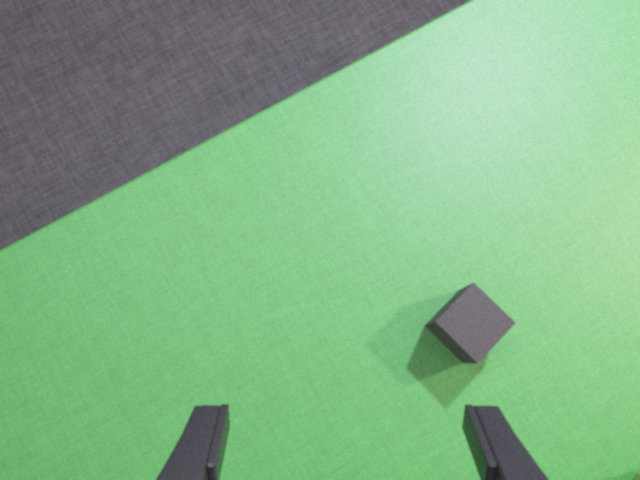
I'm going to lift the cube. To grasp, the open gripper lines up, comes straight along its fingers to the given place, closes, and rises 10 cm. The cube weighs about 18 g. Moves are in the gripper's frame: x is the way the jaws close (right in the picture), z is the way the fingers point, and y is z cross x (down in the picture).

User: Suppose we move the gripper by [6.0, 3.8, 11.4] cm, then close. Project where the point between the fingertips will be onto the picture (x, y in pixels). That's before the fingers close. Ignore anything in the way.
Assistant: [455, 317]

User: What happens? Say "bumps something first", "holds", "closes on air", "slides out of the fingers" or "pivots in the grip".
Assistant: holds

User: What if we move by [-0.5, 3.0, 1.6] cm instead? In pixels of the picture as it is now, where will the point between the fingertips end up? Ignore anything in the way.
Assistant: [323, 457]

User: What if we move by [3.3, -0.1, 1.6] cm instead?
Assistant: [457, 373]
